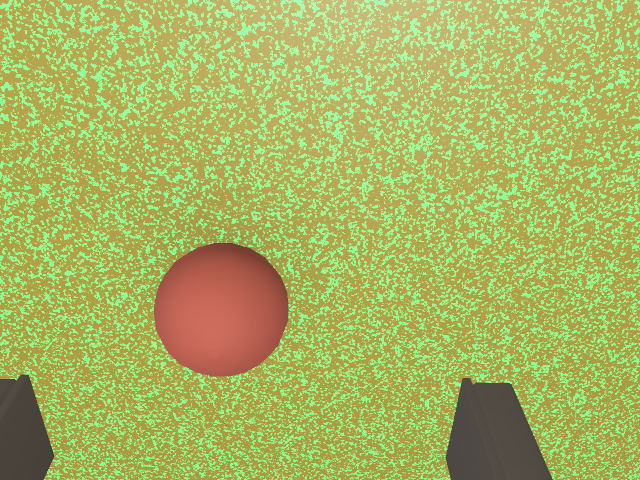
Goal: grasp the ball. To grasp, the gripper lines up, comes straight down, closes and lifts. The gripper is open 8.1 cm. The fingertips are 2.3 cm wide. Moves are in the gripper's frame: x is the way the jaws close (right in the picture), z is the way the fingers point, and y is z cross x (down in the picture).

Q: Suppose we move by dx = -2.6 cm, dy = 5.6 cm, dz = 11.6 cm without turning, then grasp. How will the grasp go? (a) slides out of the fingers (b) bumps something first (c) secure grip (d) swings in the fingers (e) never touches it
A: c

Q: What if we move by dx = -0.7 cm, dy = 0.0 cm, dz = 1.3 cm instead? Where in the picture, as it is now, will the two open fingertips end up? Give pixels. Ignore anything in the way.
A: (36, 371) and (410, 374)

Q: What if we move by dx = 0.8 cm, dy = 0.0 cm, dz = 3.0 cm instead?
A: (127, 321) and (458, 325)

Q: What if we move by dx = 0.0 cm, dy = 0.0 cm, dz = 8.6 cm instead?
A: (150, 213) and (395, 217)

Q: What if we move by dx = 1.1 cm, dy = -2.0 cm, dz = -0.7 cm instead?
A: (64, 363) and (539, 367)

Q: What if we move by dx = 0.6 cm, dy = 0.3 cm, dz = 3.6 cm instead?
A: (125, 314) and (441, 317)

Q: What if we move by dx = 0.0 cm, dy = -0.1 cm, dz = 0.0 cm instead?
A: (42, 414) and (453, 416)
